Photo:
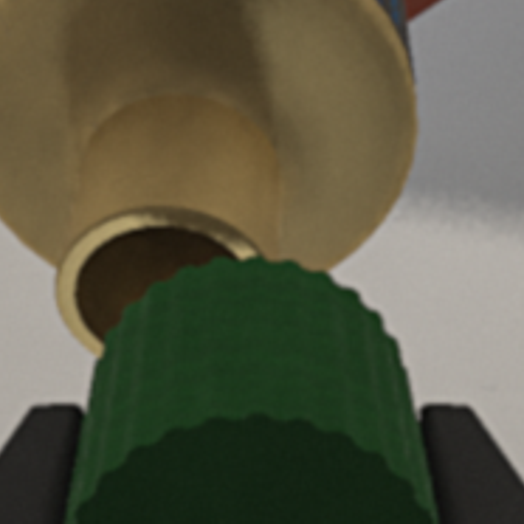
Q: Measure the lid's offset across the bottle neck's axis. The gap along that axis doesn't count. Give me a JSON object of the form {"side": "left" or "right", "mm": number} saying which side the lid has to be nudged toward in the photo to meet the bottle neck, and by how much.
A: {"side": "left", "mm": 9}
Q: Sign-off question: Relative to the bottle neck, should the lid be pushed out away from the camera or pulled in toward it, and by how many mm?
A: Out away from the camera, 8 mm
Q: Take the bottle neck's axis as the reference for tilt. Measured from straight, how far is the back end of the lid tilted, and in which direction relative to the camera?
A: 12°, toward the camera
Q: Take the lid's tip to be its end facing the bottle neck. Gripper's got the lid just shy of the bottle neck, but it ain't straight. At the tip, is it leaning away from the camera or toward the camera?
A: Away
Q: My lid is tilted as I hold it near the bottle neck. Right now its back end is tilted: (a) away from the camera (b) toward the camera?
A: b
